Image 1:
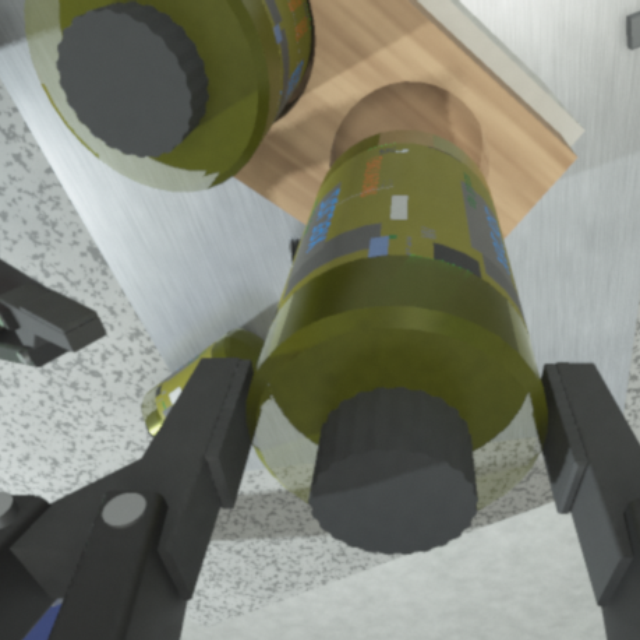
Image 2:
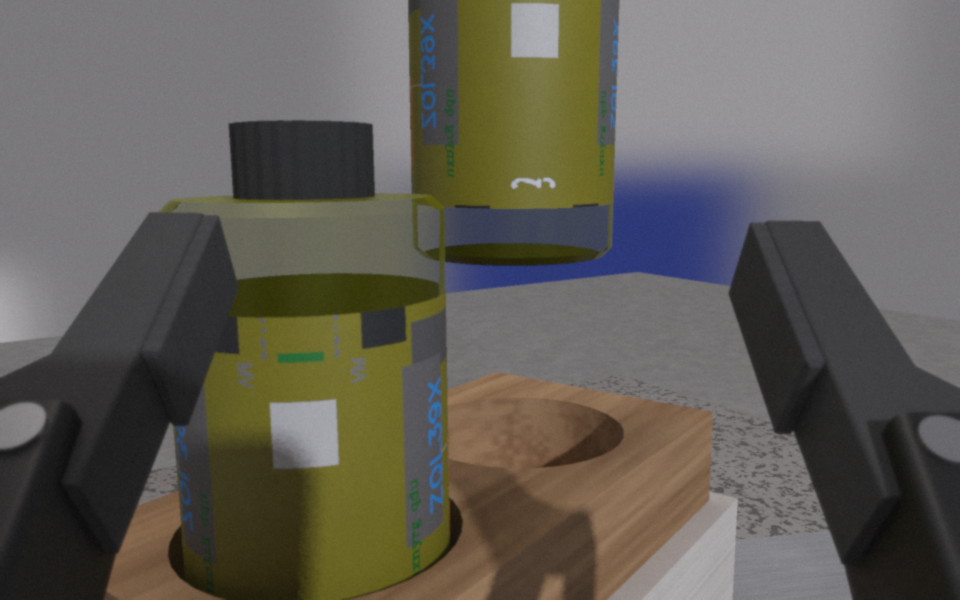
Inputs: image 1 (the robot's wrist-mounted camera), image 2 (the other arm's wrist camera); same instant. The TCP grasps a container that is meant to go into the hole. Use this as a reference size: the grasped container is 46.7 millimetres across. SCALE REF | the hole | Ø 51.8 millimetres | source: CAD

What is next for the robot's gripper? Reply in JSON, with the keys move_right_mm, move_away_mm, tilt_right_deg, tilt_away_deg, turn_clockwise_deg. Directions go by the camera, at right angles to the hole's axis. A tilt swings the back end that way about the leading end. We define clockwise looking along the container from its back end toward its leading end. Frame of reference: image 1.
{"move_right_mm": 1.7, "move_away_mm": 1.7, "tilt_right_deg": 1, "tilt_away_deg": 0, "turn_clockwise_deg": 0}
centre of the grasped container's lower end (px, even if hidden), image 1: [404, 224]
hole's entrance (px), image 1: [409, 173]
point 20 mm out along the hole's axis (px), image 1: [409, 196]
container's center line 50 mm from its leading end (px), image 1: [399, 332]
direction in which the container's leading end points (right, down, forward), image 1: [0.03, -0.68, 0.73]
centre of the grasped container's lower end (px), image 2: [511, 253]
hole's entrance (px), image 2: [518, 428]
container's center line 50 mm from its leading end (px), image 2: [512, 32]
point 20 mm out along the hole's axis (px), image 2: [518, 349]
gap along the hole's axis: 43.9 mm
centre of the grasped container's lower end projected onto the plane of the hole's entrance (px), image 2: [512, 430]
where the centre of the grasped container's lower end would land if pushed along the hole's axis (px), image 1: [404, 168]
